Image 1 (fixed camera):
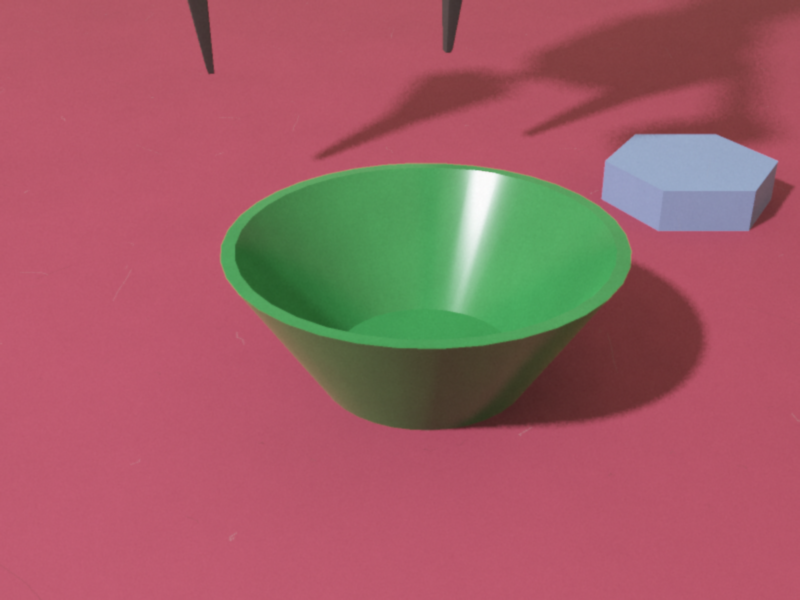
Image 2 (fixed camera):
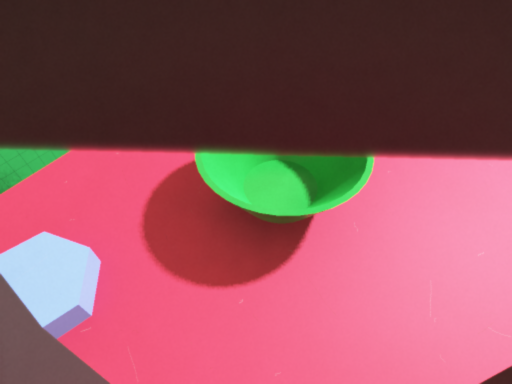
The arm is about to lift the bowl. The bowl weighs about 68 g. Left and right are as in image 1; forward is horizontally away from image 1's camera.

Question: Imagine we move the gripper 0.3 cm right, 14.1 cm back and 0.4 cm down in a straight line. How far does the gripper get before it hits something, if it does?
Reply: All the way
